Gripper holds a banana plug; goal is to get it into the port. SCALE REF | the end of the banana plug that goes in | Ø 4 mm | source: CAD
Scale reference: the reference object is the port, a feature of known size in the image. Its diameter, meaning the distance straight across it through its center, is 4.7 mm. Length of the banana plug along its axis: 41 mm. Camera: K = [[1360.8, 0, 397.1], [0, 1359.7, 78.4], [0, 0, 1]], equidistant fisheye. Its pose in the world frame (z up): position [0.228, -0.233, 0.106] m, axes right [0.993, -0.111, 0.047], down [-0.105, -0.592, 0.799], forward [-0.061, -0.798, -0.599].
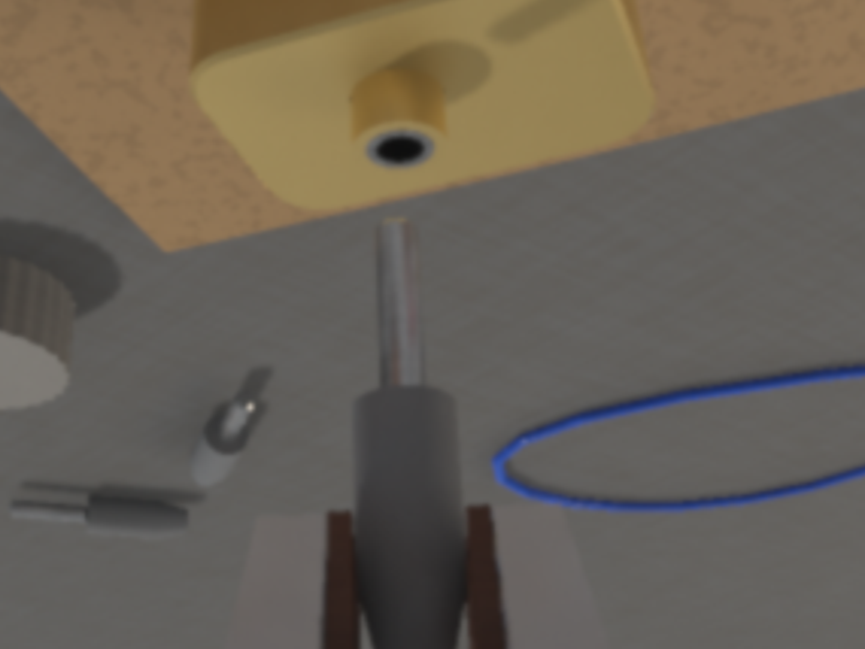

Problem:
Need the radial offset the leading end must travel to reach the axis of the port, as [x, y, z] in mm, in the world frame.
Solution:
[0.8, 0.2, 0.0]
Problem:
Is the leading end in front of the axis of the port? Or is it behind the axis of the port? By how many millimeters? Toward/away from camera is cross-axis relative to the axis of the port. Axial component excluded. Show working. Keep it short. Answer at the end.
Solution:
Leading end at [396, 226], port at [400, 149]
Gap along the axis ≈ 8.3 mm
Pushed straight in, it lands at [392, 151]
Its miss has a component of 1.5 px away from the viewer
Scale that way ≈ 5.84 px/mm
Offset = 1.5 / 5.84 = 0.3 mm
Answer: Behind, 0.3 mm
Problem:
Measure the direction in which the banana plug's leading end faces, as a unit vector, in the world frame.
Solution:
[0.01, 0.00, -1.00]
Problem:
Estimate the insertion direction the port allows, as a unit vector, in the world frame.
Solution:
[0.00, 0.00, -1.00]
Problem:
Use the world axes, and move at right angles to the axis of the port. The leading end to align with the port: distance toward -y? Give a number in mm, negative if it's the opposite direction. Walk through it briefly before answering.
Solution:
Move to the right ≈ 0.8 mm, along [1.00, -0.08, 0.00]
Move away from the viewer ≈ -0.3 mm, along [-0.08, -1.00, 0.00]
y: 0.8 × -0.08 + -0.3 × -1.0 = 0.2 mm
Answer: -0.2
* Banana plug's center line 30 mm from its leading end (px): [410, 539]
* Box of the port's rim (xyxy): [375, 135, 424, 162]
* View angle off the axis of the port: 56°
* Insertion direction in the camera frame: [-0.05, -0.80, 0.60]
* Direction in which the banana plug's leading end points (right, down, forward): [-0.04, -0.80, 0.60]
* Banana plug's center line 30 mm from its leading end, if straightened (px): [413, 539]
